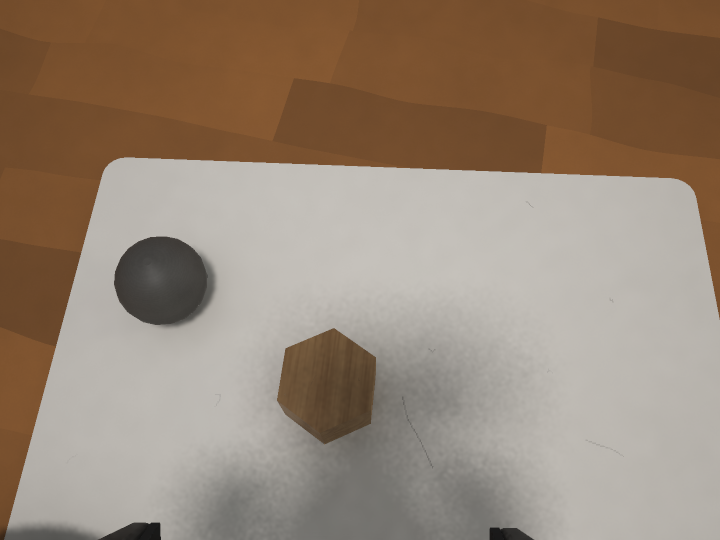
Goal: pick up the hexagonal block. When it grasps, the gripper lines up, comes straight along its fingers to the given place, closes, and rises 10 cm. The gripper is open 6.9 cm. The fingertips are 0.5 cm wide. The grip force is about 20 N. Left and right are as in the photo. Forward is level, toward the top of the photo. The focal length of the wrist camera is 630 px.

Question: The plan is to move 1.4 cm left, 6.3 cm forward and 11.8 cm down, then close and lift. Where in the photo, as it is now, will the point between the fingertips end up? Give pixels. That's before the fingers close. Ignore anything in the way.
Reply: [314, 383]

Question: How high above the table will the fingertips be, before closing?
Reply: 1.0 cm

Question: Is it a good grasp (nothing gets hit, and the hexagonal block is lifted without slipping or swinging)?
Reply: Yes

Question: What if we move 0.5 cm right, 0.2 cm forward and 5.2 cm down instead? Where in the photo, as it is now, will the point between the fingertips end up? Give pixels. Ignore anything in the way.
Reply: [355, 533]

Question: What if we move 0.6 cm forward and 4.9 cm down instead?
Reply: [336, 519]
